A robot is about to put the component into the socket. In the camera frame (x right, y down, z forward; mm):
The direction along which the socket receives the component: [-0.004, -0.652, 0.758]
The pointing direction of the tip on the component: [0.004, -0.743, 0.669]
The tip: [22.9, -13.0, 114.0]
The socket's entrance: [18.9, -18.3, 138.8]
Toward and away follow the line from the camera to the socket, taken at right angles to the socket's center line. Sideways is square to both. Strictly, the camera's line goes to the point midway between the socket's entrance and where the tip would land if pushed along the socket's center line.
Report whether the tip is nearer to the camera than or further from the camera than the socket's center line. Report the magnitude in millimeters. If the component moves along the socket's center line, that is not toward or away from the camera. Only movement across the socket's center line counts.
10 mm nearer
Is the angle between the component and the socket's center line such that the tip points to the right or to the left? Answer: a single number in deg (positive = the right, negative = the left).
2.6
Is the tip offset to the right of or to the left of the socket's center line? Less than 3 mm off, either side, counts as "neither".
Right
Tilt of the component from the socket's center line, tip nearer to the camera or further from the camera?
Nearer
